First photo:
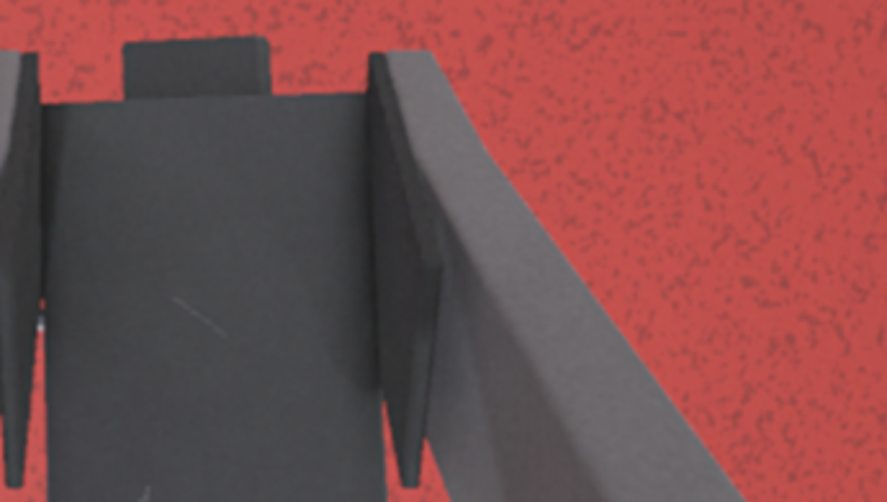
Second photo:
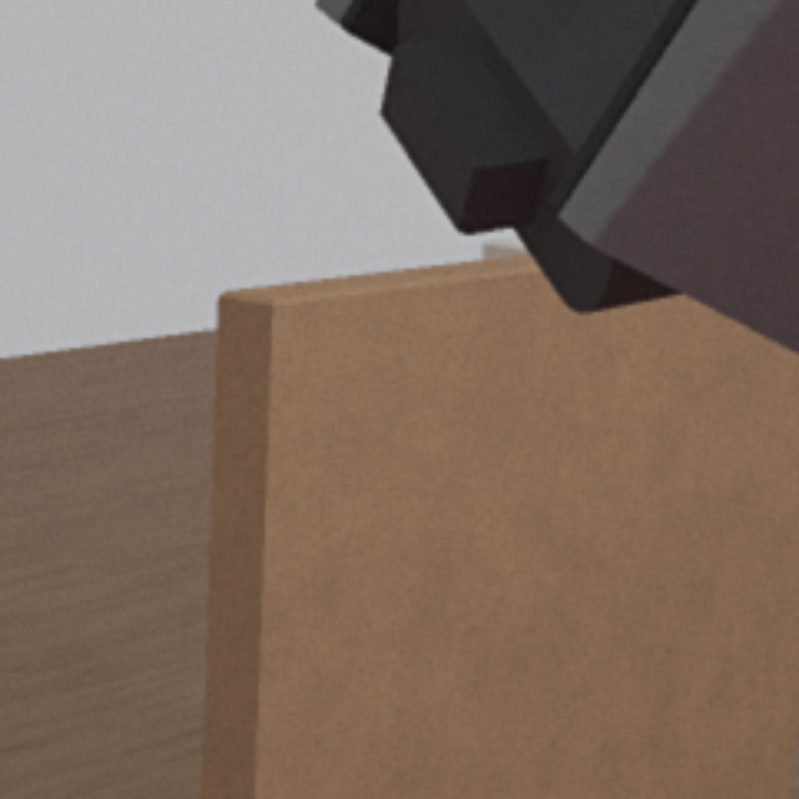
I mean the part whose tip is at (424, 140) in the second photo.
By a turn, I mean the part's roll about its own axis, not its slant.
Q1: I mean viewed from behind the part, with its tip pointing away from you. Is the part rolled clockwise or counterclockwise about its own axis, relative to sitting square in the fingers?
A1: counterclockwise
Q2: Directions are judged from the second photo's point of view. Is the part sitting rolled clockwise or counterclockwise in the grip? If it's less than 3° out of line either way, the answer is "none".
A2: clockwise
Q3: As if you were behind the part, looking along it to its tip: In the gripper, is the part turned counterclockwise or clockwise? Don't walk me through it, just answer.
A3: counterclockwise
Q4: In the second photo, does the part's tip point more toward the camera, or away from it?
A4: toward
